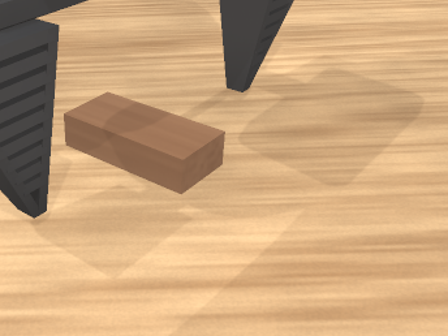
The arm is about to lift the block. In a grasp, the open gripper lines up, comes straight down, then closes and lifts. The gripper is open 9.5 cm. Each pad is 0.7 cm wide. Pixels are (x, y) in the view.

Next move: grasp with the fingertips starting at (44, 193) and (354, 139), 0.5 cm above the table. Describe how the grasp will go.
A finger catches its edge, and pushes it aside.
